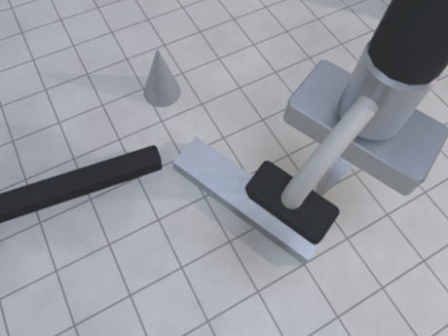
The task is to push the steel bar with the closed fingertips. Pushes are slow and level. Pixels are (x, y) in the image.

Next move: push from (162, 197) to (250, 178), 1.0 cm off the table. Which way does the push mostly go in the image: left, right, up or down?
right

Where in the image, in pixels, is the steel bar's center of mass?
(246, 196)

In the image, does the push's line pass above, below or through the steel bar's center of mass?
Above it

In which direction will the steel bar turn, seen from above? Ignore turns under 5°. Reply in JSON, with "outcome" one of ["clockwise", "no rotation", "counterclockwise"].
{"outcome": "clockwise"}
